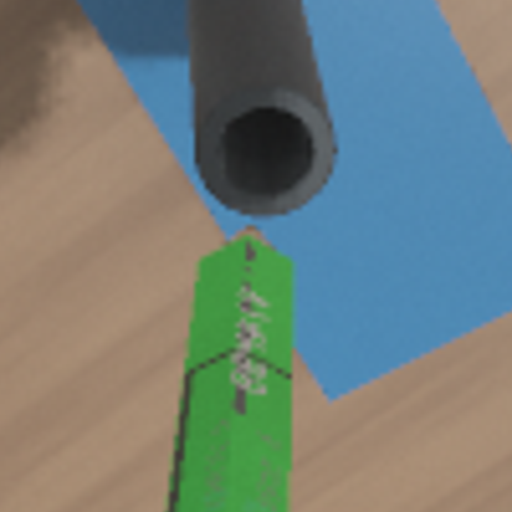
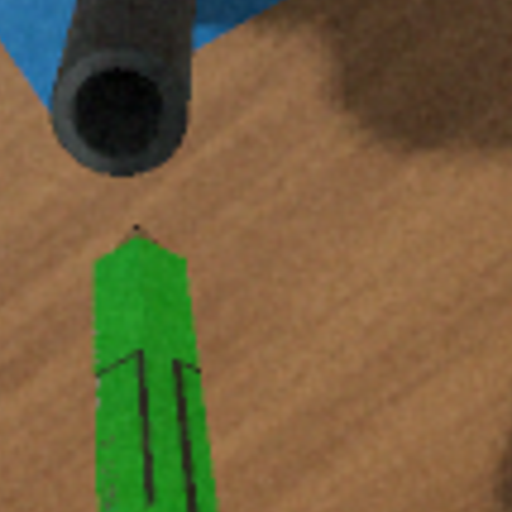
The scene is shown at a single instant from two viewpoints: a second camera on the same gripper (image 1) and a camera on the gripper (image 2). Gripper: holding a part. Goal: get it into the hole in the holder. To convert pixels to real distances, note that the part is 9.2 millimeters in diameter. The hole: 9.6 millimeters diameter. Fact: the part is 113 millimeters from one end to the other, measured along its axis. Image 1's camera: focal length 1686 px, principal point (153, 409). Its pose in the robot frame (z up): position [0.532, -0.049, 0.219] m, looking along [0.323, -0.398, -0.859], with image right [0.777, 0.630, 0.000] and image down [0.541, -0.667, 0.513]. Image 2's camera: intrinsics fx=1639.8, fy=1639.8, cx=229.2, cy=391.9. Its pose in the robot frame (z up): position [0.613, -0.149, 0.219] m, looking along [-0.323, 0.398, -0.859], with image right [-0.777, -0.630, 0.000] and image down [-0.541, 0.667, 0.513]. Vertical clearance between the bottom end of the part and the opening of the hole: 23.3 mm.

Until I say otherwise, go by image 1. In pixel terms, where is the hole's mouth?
(265, 153)
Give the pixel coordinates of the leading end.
(250, 229)
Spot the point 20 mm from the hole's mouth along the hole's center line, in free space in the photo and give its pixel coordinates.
(278, 236)
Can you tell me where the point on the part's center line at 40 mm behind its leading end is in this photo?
(232, 472)
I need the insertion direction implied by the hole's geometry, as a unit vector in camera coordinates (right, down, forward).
[0.00, -0.51, 0.86]
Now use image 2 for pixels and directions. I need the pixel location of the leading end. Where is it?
(135, 229)
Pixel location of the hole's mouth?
(119, 113)
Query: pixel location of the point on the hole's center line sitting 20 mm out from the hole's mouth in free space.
(106, 192)
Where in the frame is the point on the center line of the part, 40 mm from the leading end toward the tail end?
(153, 467)
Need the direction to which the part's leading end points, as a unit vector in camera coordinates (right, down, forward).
[-0.08, -0.51, 0.86]
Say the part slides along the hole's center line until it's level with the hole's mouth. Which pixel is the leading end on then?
(146, 134)
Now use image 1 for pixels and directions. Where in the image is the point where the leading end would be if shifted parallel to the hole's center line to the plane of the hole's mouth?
(239, 132)
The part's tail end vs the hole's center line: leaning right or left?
Left
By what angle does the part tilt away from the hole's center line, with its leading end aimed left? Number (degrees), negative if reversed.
-5
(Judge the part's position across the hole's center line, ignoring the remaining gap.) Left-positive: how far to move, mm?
-2.4 mm
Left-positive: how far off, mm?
2.4 mm
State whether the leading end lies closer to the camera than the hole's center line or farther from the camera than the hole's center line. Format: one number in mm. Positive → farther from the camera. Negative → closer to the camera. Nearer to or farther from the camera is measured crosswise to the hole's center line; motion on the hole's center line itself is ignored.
-2.7
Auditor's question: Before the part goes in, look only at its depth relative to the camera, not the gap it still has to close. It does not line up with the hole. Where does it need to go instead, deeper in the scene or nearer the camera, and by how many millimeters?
Deeper in the scene, 2.7 mm
